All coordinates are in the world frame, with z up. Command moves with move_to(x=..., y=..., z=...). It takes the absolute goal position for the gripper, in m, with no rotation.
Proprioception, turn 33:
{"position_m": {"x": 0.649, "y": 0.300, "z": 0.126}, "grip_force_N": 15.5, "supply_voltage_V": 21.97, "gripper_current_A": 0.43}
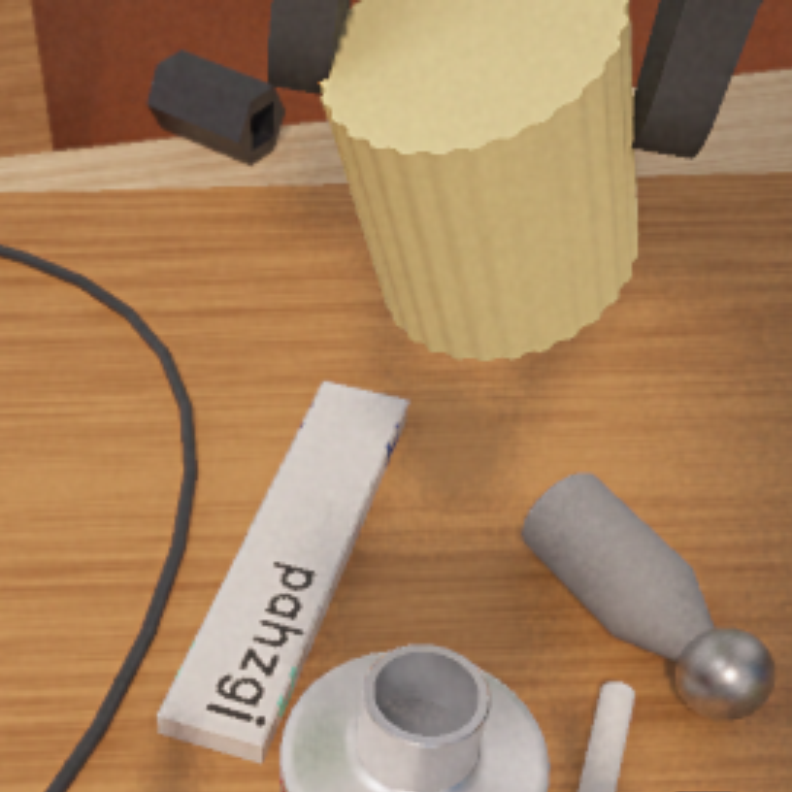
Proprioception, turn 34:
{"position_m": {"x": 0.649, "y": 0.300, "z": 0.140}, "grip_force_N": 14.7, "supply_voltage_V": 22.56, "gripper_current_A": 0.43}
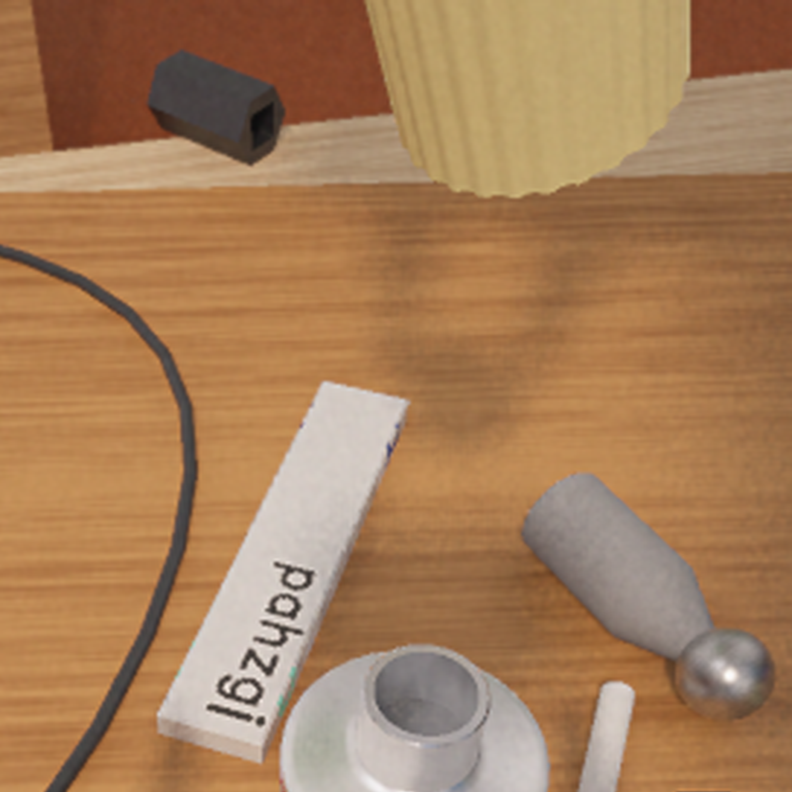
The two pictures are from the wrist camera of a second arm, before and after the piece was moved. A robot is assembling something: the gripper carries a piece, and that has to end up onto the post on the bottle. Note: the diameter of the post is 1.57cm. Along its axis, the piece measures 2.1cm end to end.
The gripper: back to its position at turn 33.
move_to(x=0.649, y=0.300, z=0.126)
